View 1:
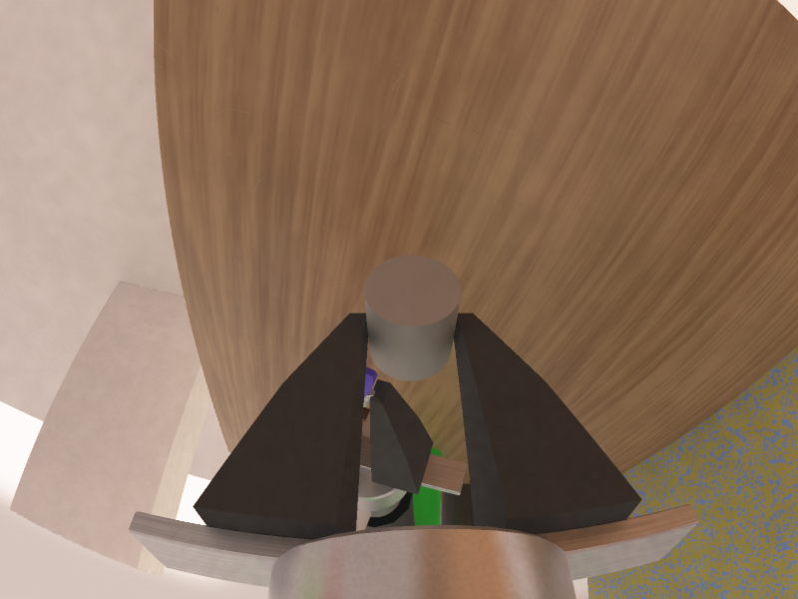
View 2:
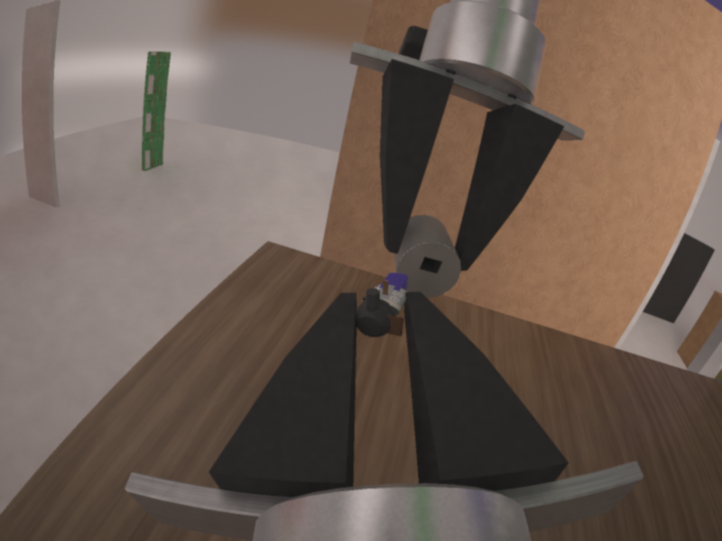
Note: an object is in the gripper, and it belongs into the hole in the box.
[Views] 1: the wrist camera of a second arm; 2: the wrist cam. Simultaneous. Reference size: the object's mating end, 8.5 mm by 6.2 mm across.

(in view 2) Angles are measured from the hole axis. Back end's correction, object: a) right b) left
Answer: a
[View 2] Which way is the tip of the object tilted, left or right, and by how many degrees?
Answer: Right, 19 degrees
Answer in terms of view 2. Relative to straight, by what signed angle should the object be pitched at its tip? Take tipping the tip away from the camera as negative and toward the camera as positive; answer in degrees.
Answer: +10°
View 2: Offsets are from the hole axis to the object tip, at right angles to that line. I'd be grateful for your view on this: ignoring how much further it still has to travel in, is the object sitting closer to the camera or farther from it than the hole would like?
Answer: closer
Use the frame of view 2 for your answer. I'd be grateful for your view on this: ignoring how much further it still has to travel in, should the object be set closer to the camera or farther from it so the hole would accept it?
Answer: farther
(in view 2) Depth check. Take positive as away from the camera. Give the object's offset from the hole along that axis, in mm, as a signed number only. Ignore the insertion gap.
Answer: -7
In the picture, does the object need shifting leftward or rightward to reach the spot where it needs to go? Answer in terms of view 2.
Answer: It needs shifting rightward.
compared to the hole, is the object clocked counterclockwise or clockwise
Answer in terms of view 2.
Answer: counterclockwise
